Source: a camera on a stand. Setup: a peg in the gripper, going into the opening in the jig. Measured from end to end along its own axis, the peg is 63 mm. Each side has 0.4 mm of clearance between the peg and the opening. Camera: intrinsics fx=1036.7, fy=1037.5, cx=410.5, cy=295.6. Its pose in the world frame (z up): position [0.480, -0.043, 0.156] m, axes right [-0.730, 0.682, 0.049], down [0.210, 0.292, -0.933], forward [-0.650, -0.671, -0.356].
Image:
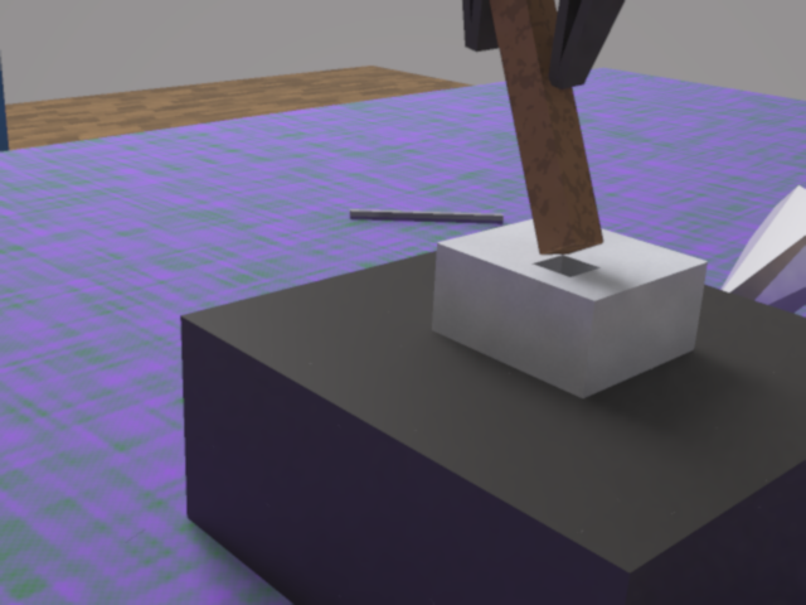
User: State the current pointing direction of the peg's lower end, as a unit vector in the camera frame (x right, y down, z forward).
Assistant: [0.18, 0.98, -0.12]
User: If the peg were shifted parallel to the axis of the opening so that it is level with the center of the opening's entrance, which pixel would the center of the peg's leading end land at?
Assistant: (570,267)
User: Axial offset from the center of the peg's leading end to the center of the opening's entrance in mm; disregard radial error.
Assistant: 4.3 mm
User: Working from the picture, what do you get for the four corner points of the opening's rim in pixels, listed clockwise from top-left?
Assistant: (531,263), (562,254), (601,267), (570,277)
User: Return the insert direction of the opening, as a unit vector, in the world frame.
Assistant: [0.00, 0.00, -1.00]
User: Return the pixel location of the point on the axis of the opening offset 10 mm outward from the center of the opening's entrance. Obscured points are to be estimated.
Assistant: (571,223)
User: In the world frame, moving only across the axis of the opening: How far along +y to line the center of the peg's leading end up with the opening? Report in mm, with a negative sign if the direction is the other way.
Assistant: -1.3
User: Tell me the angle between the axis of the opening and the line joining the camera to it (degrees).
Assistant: 71
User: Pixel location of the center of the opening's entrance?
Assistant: (566,265)
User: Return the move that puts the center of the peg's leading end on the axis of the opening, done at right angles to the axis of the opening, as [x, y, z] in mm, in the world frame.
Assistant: [-0.3, -1.3, 0.0]
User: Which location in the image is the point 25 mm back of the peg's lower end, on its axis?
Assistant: (550,142)
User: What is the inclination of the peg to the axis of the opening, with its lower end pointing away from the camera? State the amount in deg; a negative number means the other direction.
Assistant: -26
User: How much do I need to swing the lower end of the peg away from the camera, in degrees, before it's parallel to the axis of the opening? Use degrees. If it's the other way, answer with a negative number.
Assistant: 26
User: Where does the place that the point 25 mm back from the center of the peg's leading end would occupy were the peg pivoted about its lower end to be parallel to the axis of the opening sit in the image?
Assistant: (584,139)
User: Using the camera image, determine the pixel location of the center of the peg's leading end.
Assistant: (572,249)
